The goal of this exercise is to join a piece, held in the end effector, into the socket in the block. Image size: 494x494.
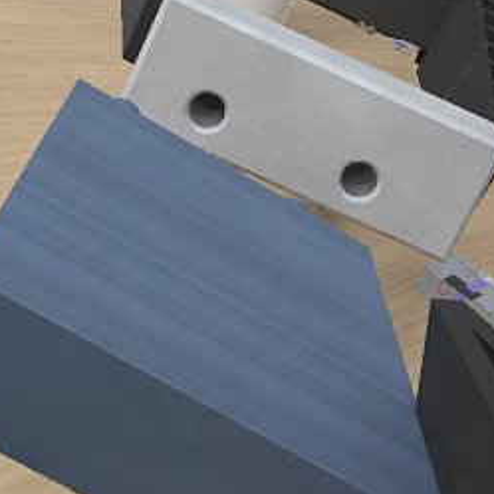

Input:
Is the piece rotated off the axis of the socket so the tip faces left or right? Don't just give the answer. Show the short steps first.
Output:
Tip at [205, 167]
50 mm back along its center line: [191, 326]
If it were straight, that would be at [160, 314]
The difference has a component of 32.9 px right
At about 9.16 px/mm, that's 32.9 / 9.16 = 3.6 mm
Its back end leans asin(3.6 / 50) = 4° that way, so its tip points left
Answer: Left
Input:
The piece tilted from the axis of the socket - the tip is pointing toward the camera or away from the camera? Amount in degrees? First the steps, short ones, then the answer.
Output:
If it were straight, the piece would be seen about 19° from end-on
It's seen about 20° from end-on
Its back end leans 20 - 19 = 1° away from the camera, so its tip points toward the camera
Answer: 1° toward
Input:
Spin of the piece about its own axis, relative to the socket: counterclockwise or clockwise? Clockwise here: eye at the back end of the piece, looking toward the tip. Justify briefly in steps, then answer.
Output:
Across its tip, its midline runs from [101, 106] to [306, 225]
Matched to the socket, that would run from [94, 119] to [313, 213]
So it's rolled about 7° clockwise
Answer: Clockwise
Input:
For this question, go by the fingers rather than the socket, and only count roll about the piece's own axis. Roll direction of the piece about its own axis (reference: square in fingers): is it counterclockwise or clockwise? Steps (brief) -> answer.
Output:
Across its tip, its midline runs from [101, 106] to [306, 225]
Square in the fingers, that would run from [85, 157] to [324, 177]
So it's rolled about 27° clockwise
Answer: Clockwise
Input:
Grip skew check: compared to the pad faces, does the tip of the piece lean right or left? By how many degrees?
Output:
0°
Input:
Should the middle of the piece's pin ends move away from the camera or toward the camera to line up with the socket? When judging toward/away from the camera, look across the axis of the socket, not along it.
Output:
Away
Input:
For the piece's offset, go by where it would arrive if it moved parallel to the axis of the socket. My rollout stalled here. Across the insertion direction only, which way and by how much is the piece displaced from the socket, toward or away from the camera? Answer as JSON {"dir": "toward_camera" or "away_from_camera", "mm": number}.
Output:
{"dir": "toward_camera", "mm": 3.3}
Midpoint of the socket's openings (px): [283, 146]
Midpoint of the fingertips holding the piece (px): [190, 343]
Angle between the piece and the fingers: 0°
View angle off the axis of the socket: 17°
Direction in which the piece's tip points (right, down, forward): [-0.01, -0.22, 0.98]
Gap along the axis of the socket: 28.7 mm
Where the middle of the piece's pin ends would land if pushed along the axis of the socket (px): [220, 118]
